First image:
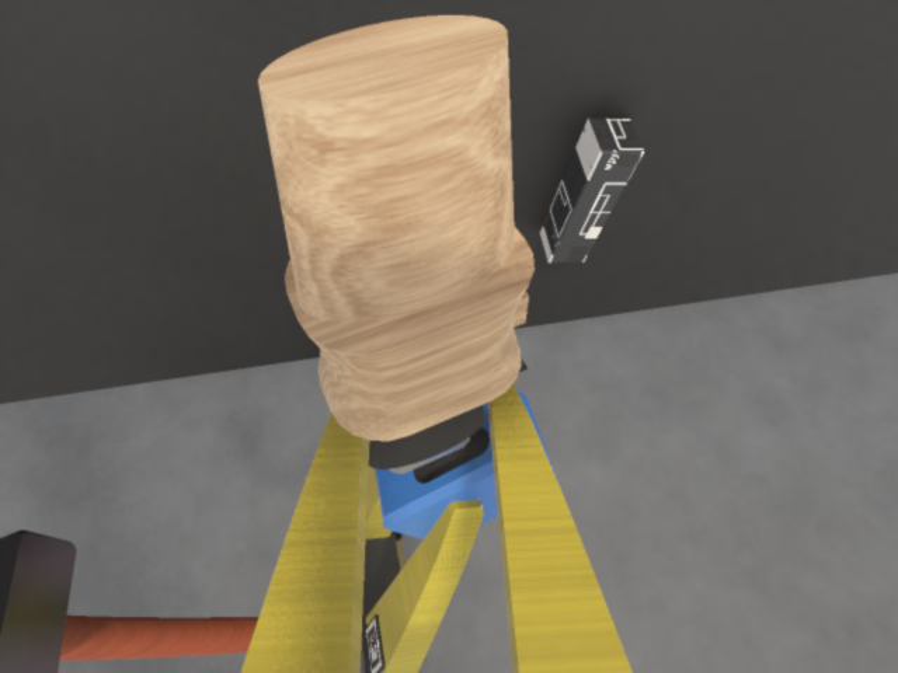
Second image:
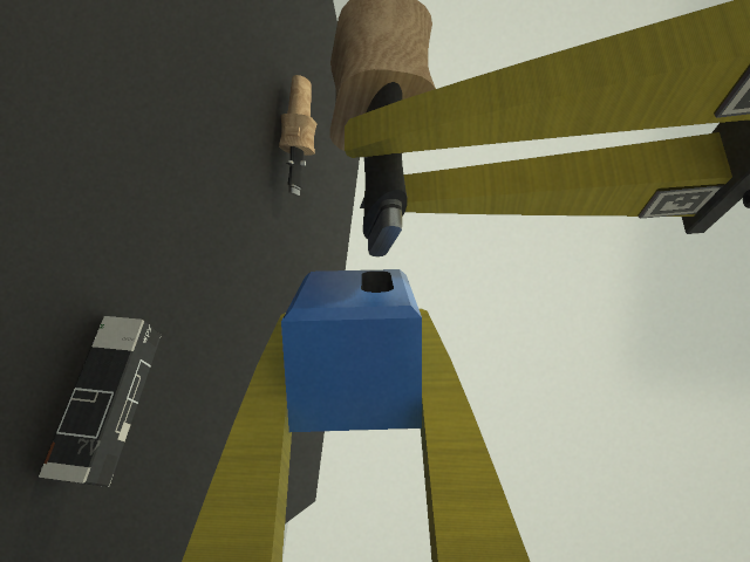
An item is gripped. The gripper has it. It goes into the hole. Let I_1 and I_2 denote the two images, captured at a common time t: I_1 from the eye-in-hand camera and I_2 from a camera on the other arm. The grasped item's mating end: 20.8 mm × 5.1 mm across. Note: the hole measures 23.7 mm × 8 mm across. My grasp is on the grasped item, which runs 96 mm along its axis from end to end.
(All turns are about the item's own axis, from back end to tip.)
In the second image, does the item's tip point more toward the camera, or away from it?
toward

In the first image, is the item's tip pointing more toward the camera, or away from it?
away

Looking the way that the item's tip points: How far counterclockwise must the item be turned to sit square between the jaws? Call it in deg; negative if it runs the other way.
-23
